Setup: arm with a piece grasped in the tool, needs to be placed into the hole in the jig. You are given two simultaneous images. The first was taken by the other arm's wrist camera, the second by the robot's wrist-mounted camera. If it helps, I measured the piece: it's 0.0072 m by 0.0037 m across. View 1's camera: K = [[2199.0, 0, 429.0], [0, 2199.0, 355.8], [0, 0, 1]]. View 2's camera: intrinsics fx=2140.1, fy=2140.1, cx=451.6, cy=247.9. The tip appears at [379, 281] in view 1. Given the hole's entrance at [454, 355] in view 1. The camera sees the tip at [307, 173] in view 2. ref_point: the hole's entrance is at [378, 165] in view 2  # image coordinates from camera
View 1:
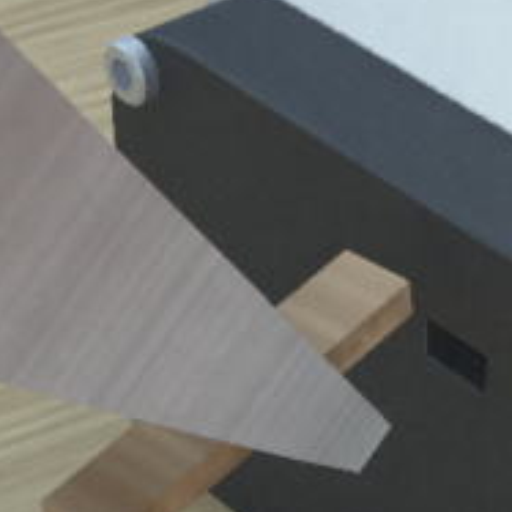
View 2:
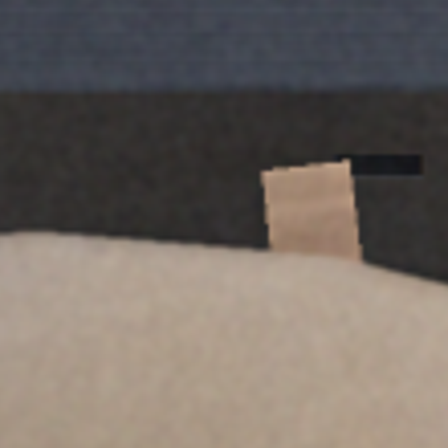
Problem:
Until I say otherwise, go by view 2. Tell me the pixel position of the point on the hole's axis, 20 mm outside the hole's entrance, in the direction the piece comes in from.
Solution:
[374, 383]
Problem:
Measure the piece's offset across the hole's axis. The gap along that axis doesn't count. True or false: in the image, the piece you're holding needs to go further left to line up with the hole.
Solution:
False
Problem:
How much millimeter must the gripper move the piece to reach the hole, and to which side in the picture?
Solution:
6 mm to the right
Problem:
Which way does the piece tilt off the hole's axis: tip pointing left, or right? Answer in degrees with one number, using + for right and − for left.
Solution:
-8
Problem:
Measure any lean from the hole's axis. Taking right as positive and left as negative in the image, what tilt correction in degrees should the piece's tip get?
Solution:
8°
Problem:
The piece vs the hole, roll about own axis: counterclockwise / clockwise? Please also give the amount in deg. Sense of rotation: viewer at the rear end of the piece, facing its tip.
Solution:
0 deg
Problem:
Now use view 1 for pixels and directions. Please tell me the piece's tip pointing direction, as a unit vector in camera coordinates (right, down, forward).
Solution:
[0.64, -0.57, 0.52]
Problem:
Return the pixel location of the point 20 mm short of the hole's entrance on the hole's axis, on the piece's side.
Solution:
[280, 452]
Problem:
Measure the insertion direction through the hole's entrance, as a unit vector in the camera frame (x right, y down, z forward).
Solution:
[0.73, -0.40, 0.55]
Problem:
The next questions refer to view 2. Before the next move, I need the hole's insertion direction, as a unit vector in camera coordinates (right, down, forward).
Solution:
[0.00, -0.91, 0.41]
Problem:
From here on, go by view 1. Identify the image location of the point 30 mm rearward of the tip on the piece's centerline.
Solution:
[134, 488]
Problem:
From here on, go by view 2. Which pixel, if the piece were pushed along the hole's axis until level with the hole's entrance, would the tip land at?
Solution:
[308, 128]
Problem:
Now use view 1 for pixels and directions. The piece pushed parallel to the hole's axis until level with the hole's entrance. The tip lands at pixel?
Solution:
[414, 263]
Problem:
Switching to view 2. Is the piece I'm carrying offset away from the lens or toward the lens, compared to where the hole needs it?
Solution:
It's offset toward the lens.
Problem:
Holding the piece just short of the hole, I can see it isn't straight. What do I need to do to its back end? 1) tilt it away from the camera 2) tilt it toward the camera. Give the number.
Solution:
2
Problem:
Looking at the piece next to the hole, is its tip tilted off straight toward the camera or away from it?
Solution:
Its tip is tilted off toward the camera.
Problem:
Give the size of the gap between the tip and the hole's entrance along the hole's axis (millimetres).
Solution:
4 mm
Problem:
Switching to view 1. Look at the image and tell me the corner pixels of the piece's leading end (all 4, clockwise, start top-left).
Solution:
[346, 249], [409, 281], [412, 313], [350, 281]
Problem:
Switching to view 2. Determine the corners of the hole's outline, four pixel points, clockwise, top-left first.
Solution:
[333, 155], [421, 155], [422, 176], [335, 176]
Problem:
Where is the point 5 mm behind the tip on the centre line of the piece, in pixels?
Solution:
[313, 230]
